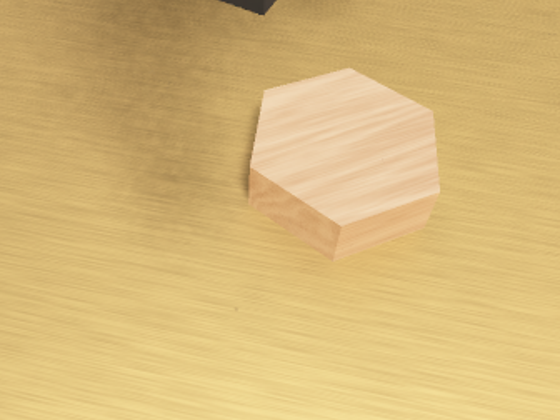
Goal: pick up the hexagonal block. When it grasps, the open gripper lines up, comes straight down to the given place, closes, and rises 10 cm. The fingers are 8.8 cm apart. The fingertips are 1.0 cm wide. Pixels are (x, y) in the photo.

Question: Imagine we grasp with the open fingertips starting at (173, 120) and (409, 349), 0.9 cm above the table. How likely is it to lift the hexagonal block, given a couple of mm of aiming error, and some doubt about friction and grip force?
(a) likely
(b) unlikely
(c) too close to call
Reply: b
